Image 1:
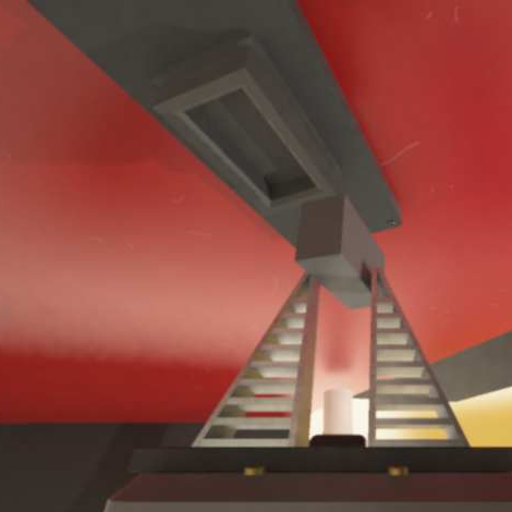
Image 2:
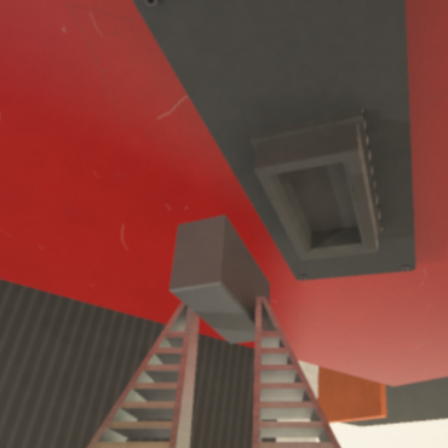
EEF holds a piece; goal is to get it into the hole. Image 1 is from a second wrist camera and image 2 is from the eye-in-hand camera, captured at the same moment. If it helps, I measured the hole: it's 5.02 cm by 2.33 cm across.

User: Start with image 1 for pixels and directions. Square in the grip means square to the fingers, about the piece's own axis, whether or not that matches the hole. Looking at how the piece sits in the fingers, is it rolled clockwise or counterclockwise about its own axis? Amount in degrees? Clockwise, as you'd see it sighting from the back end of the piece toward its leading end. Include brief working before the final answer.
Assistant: Across its leading end, its midline runs from (331, 233) to (366, 227)
Square in the fingers, that would run from (329, 230) to (367, 230)
So it's rolled about 18° counterclockwise
=> counterclockwise, 18°

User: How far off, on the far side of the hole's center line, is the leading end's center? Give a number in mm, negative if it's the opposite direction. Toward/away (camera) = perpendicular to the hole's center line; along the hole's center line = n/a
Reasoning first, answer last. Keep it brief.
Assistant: Image 1: leading end at (348, 230), hole at (258, 157)
Image 2: leading end at (229, 256), hole at (323, 216)
Let g be the gap along the axis, d the offset away from image 1's camera, and s the offset to the right in image 1
s ≈ 34.6 mm
In image 1 it looks 18.9 mm out along the axis: 0.7 g + 0.7 d - 0.12 s = 18.9
In image 2 it looks 13.2 mm out along the axis: 0.8 g - 0.57 d - 0.2 s = 13.2
Solving: g = 28.4 mm, d = 4.5 mm
=> 4.5

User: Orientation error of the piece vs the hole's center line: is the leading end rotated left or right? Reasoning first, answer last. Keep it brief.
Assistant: Leading end at (348, 230)
20 mm back along its center line: (345, 278)
If it were straight, that would be at (349, 277)
The difference has a component of 3.8 px left
At about 2.86 px/mm, that's 3.8 / 2.86 = 1.3 mm
Its back end leans asin(1.3 / 20) = 4° that way, so its leading end points right
=> right

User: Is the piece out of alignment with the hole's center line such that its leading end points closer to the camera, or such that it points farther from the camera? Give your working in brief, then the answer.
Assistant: Leading end at (348, 230)
20 mm back along its center line: (345, 278)
If it were straight, that would be at (349, 277)
The difference has a component of 1.6 px farther from the camera
At about 1.41 px/mm, that's 1.6 / 1.41 = 1.1 mm
Its back end leans asin(1.1 / 20) = 3° that way, so its leading end points closer to the camera
=> closer

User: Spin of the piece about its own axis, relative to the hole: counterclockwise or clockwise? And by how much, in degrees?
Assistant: clockwise, 1°

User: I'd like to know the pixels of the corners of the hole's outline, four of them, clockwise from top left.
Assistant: (181, 115), (240, 91), (317, 190), (270, 204)

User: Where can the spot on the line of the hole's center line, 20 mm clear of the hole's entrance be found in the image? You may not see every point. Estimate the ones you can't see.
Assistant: (252, 197)

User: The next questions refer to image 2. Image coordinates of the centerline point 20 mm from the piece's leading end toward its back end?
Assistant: (226, 309)

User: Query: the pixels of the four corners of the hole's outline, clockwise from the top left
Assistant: (275, 178), (342, 166), (362, 246), (310, 252)

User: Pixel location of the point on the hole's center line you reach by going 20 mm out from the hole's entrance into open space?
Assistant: (322, 260)

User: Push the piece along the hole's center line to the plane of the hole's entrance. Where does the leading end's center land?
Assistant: (239, 190)

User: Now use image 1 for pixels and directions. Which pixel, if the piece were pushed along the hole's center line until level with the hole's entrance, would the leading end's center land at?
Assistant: (346, 175)
